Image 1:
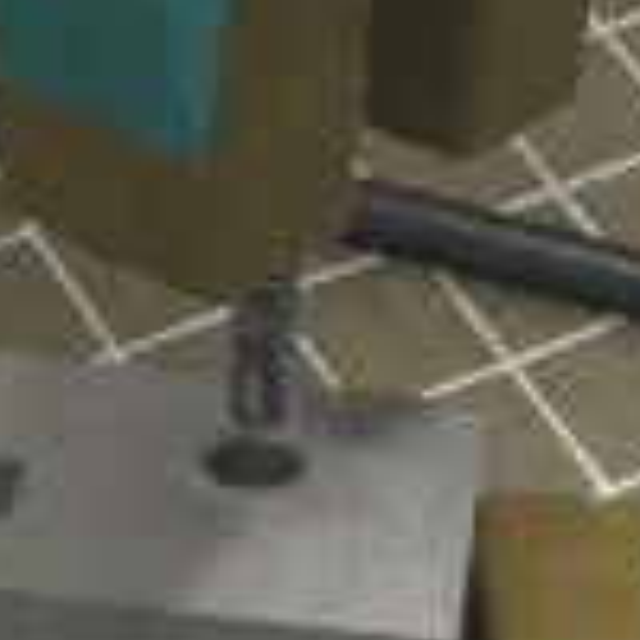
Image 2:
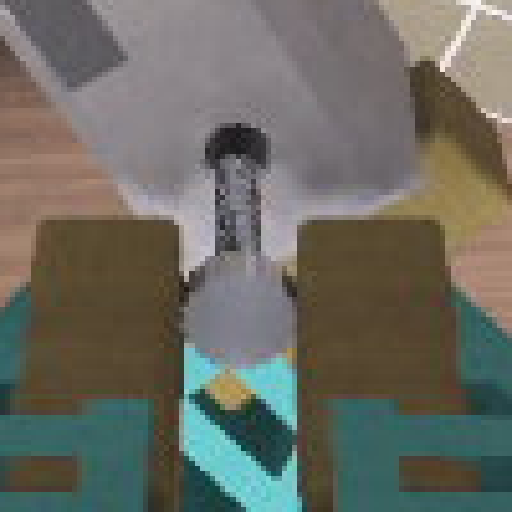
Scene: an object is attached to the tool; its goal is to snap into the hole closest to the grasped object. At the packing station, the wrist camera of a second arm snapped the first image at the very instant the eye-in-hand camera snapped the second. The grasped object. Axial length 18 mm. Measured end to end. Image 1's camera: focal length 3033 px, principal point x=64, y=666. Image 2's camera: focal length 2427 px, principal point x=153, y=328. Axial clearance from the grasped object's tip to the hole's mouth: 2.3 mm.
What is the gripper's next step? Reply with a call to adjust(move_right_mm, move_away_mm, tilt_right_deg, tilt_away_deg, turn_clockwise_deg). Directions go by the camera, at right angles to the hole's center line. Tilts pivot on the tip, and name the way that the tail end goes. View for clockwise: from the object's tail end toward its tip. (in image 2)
adjust(0.0, -0.1, 0, 0, 0)
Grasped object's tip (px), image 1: x=257, y=416
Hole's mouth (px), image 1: x=253, y=458
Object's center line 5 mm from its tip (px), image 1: x=263, y=318
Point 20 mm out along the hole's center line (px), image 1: x=278, y=49
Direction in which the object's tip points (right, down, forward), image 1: [-0.02, 0.80, 0.60]
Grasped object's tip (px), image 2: x=237, y=172
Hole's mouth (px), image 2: x=237, y=154
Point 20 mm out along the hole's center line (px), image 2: x=237, y=320
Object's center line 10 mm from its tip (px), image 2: x=238, y=253
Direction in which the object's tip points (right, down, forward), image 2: [0.02, -0.56, 0.82]
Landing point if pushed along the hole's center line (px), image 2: x=237, y=155
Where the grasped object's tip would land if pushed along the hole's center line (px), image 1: x=254, y=459
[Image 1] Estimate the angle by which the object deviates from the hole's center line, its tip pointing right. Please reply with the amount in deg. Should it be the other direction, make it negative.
0
